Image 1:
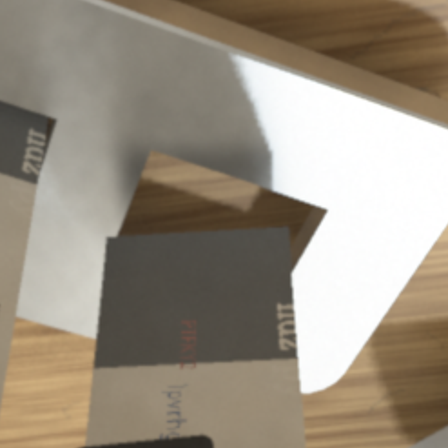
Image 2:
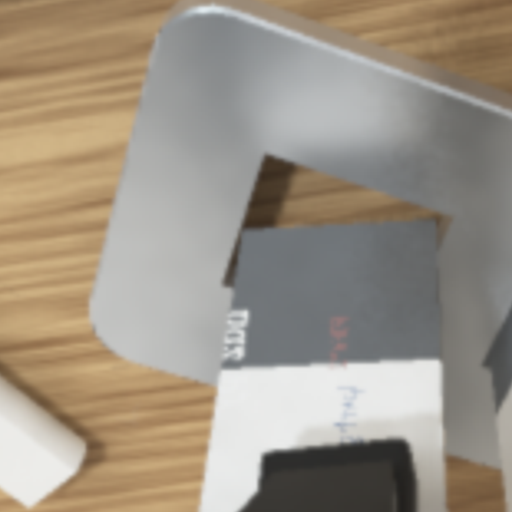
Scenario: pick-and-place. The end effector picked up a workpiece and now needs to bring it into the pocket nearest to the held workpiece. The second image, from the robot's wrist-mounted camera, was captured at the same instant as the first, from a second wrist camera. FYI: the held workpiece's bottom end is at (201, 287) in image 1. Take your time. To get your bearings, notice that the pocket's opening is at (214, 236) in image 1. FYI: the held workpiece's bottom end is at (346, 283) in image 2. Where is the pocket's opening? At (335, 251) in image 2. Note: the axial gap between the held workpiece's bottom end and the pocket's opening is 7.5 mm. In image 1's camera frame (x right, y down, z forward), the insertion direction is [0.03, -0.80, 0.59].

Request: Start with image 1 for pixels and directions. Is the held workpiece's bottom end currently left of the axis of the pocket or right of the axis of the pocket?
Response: Left
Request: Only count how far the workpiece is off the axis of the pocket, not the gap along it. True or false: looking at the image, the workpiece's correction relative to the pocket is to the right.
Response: True
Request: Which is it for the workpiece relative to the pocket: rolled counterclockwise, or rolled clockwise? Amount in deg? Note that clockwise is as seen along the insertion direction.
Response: 24.5 degrees counterclockwise
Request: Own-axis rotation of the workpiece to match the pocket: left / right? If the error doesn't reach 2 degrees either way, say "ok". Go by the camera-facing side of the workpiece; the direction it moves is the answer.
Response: Right
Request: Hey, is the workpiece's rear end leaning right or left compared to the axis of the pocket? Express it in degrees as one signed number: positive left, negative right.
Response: -0.9
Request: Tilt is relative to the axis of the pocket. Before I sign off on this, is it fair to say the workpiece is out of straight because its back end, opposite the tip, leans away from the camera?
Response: No
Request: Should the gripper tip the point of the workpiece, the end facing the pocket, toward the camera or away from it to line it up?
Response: Toward the camera
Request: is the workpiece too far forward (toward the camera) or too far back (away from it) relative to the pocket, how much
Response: too far back, 1 mm
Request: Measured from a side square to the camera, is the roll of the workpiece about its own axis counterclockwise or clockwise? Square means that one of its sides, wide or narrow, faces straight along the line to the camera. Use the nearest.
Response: Counterclockwise
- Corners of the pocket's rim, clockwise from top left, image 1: (151, 150), (330, 209), (270, 312), (105, 263)
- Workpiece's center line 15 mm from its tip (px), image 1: (200, 378)
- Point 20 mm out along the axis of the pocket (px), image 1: (211, 366)
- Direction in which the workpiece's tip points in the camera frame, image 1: [0.02, -0.74, 0.67]
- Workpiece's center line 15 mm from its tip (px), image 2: (340, 380)
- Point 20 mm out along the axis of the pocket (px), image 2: (329, 358)
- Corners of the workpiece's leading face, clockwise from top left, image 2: (248, 231), (431, 220), (436, 331), (268, 339)
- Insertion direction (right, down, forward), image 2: [0.00, -0.68, 0.74]
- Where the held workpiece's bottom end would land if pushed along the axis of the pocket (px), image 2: (347, 246)
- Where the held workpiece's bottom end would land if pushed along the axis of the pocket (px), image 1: (202, 241)
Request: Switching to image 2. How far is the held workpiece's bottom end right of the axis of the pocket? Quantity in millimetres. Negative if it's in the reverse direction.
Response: 1
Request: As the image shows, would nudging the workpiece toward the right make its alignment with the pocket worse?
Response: Yes
